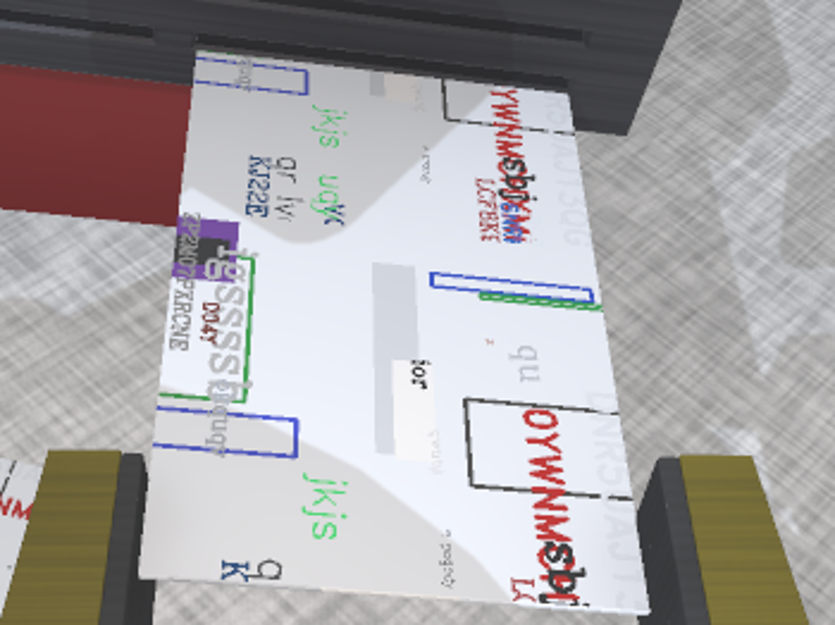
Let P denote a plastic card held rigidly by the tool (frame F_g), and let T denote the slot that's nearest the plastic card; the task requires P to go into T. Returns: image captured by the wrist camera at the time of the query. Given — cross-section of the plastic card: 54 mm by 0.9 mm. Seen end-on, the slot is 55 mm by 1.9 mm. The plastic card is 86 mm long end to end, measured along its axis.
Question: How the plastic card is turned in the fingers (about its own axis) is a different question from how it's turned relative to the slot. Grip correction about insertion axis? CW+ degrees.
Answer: -8°
